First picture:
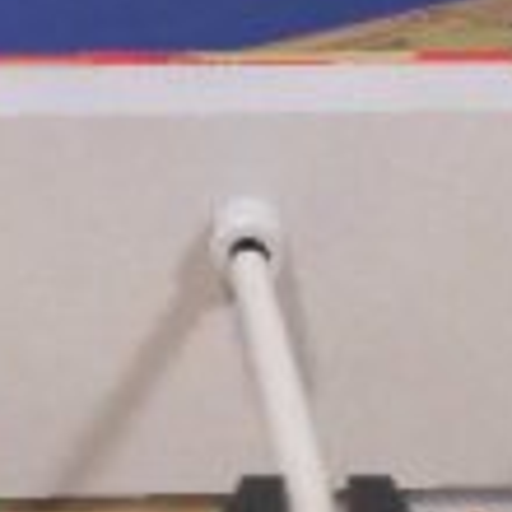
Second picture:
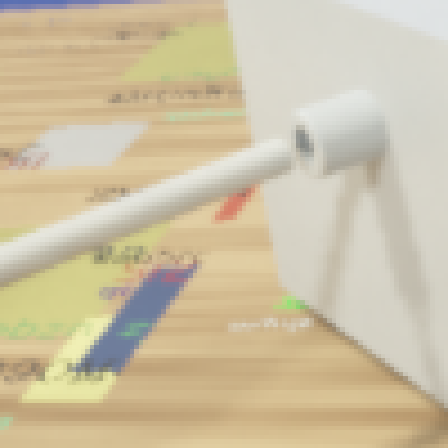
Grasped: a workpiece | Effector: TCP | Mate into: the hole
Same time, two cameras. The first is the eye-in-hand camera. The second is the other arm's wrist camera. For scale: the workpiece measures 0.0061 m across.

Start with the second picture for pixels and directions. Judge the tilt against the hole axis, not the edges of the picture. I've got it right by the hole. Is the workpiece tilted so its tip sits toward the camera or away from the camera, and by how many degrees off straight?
Tip away from the camera, 5°

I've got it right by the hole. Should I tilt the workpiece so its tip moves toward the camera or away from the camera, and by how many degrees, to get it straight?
Tip toward the camera, 5°

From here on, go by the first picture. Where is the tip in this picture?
(248, 268)

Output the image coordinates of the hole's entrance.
(248, 256)

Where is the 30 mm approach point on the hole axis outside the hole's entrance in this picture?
(248, 331)

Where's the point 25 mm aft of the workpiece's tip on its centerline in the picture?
(264, 331)

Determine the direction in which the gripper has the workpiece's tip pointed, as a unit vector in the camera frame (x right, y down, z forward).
[-0.14, -0.32, 0.94]

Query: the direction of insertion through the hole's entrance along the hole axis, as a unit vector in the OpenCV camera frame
[-0.05, -0.32, 0.95]

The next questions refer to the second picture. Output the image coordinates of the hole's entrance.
(304, 145)

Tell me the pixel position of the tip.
(283, 154)

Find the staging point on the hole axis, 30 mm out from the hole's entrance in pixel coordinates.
(138, 202)

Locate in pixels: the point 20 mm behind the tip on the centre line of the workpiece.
(178, 196)

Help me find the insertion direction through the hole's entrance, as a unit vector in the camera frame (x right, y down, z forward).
[0.84, -0.31, 0.45]

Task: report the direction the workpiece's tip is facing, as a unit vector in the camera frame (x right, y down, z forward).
[0.78, -0.34, 0.52]

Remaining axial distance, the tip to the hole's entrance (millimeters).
4.1 mm

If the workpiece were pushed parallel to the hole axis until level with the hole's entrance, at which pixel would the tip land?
(304, 147)

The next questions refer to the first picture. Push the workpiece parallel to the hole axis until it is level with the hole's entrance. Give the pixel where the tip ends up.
(248, 258)

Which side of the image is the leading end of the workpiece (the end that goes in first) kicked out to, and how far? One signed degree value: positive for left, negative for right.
5°
